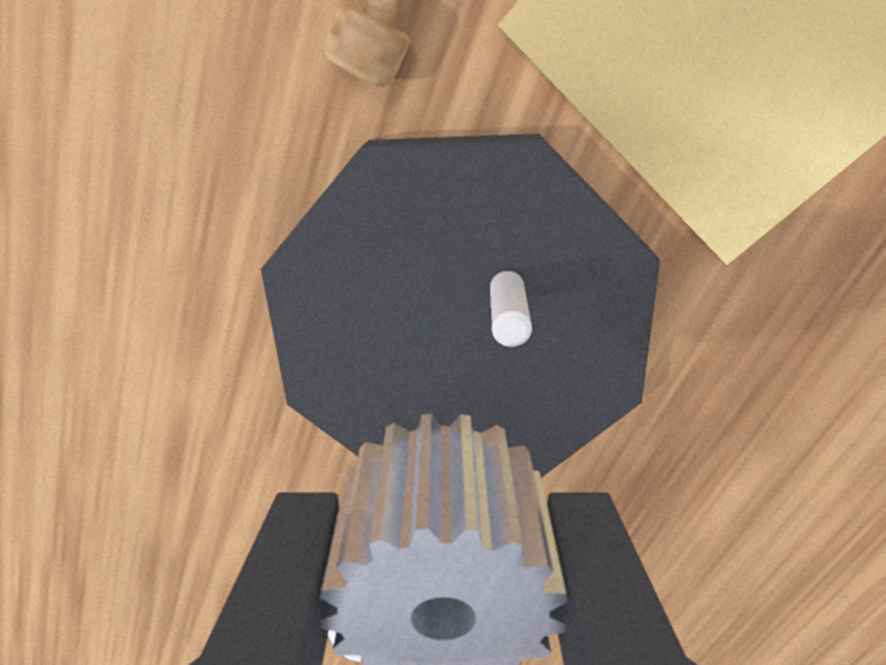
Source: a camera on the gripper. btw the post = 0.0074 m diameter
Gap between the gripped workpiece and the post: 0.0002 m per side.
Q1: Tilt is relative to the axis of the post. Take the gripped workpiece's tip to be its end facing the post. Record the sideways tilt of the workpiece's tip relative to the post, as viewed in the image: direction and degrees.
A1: Left, 3°
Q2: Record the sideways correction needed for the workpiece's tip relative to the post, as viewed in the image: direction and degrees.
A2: Right, 3°
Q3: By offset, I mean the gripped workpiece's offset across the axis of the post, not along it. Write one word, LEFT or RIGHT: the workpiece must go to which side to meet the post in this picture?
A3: RIGHT
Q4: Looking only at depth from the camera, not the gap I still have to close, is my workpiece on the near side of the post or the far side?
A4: It's on the far side.
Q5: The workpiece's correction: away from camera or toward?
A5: Toward the camera.
